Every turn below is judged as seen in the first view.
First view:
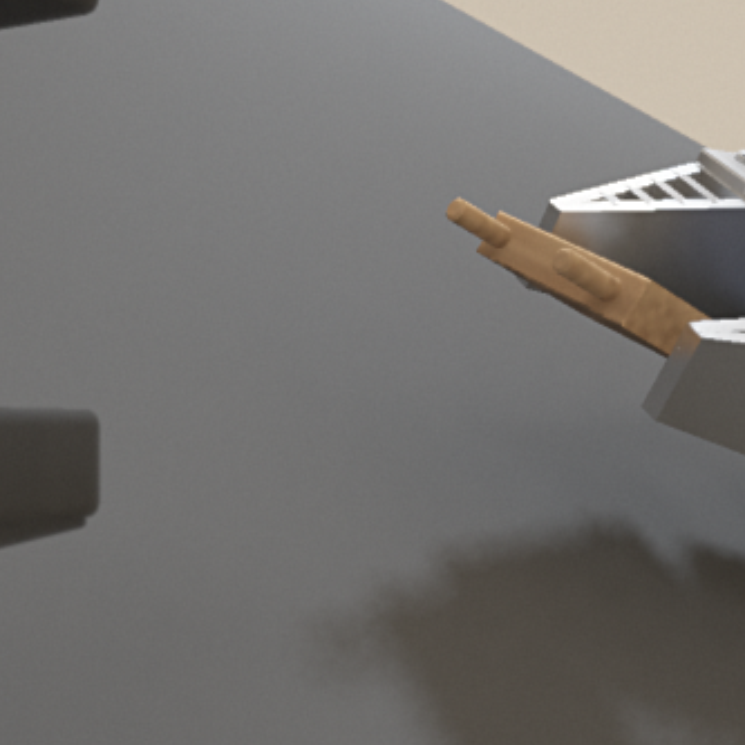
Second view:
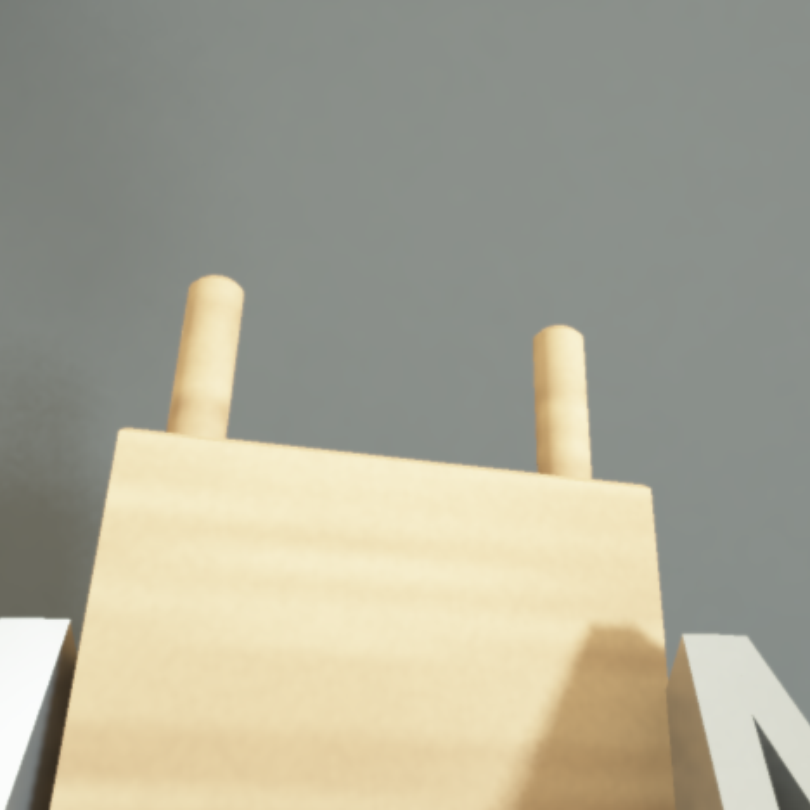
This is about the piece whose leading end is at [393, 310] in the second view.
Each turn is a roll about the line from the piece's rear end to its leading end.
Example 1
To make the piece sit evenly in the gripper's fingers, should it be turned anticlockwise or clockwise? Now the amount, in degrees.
Clockwise, 13°
